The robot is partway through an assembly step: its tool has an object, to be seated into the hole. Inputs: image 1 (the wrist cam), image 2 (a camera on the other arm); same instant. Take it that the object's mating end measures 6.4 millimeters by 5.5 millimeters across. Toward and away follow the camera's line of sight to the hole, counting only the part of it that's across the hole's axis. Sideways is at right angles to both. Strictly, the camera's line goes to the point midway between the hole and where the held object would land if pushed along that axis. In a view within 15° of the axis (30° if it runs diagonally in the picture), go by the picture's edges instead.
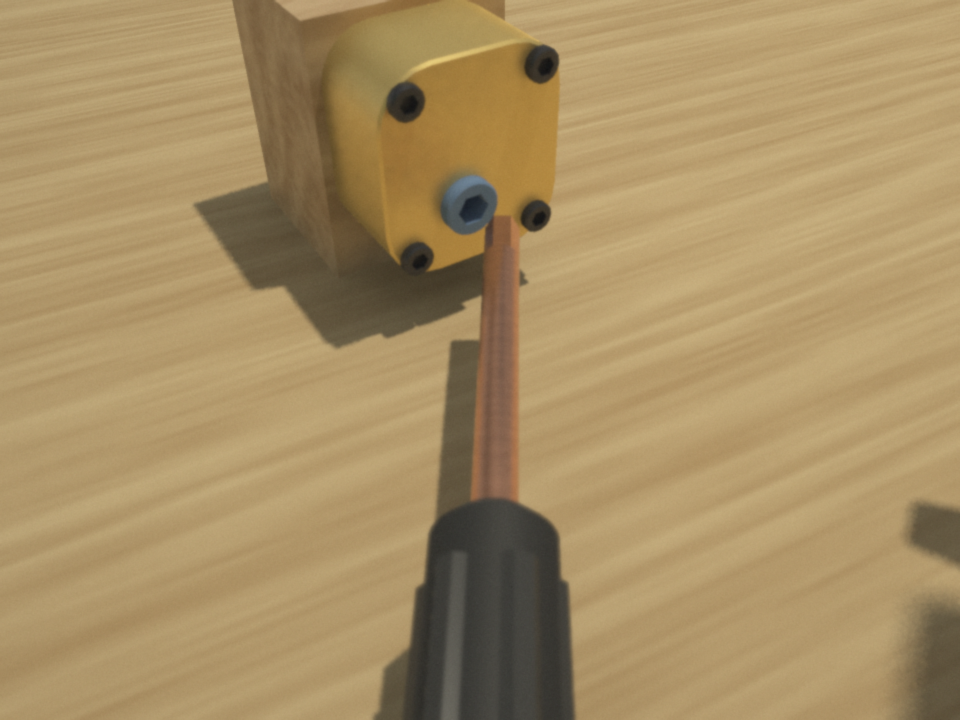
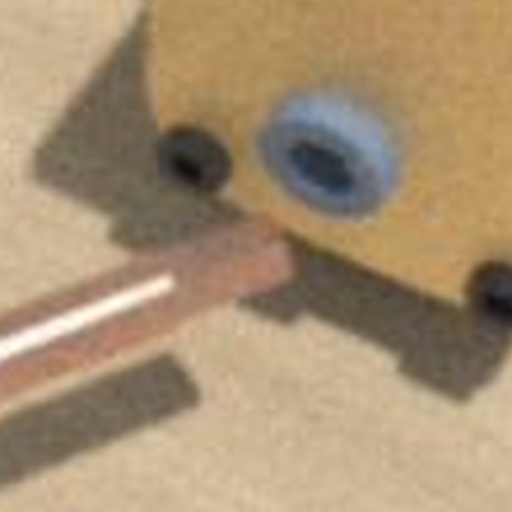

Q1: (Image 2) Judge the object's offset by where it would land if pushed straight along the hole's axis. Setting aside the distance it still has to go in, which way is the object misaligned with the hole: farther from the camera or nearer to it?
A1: Nearer
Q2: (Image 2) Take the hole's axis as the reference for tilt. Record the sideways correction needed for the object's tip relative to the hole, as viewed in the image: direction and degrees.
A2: Left, 32°
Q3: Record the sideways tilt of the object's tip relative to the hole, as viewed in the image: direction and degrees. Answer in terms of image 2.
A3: Right, 32°
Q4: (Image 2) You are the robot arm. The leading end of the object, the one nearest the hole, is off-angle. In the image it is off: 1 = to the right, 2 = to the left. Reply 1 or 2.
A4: 1
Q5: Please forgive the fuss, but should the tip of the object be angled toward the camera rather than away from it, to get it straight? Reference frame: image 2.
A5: No
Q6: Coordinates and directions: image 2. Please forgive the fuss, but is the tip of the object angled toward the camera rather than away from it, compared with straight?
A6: Yes
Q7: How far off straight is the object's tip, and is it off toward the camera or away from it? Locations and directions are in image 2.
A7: 12°, toward the camera
